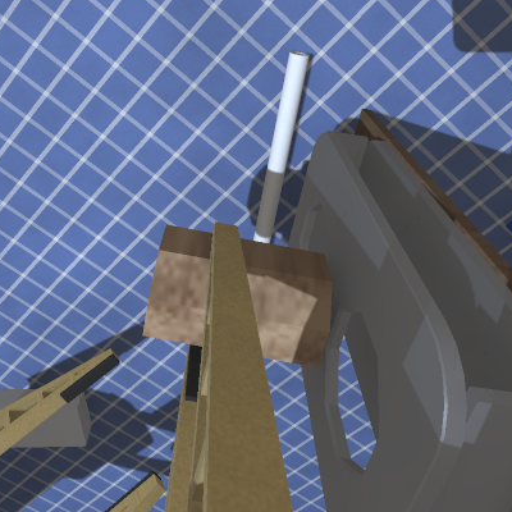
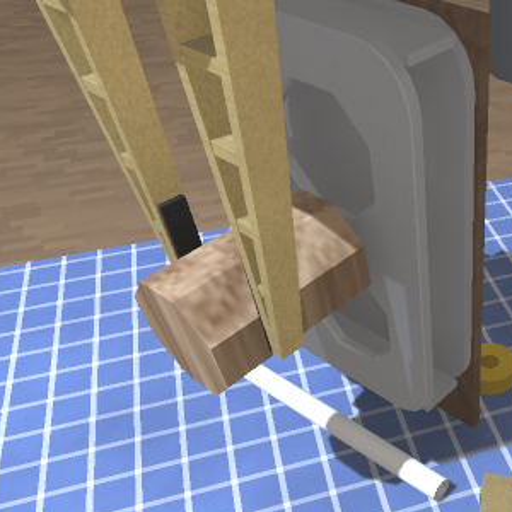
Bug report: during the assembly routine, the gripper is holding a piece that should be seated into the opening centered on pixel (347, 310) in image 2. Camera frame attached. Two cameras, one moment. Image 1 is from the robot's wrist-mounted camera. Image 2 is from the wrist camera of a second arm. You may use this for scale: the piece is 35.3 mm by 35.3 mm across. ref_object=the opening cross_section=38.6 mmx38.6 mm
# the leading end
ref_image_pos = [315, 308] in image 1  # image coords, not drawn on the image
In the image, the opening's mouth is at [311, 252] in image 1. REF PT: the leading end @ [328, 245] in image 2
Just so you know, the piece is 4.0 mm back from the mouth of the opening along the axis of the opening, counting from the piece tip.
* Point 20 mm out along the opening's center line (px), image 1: [263, 245]
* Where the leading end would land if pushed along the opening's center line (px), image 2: [337, 240]
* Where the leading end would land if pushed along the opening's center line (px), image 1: [326, 310]
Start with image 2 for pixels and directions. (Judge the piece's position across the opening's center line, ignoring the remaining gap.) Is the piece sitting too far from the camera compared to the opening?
No
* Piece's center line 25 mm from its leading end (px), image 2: [267, 285]
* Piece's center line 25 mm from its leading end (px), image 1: [243, 295]
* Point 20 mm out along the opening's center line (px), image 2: [305, 340]
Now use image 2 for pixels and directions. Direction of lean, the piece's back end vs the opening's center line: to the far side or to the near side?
Far side
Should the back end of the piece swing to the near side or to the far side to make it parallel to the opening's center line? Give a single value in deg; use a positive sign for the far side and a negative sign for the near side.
-2
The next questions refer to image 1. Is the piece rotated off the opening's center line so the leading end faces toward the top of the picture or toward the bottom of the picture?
Down
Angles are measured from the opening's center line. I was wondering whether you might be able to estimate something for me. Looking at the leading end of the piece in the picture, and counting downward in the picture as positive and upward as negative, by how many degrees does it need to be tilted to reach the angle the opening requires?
-2°
